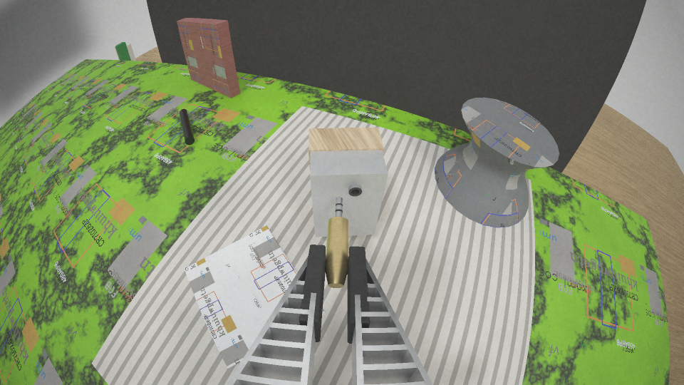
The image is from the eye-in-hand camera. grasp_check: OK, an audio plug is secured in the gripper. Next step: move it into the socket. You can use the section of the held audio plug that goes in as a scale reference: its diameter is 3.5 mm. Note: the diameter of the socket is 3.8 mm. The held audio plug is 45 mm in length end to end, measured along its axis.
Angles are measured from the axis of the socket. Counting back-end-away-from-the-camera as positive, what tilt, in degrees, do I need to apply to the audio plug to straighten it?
-2 degrees

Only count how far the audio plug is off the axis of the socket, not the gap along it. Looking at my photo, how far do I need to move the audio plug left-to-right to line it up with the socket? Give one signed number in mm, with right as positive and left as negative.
+8.2 mm

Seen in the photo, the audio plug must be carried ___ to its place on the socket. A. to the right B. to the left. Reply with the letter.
A

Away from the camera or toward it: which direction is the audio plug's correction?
Toward the camera.

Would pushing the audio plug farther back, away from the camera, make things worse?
Yes

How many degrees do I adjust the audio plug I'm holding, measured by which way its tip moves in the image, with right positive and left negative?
-6°
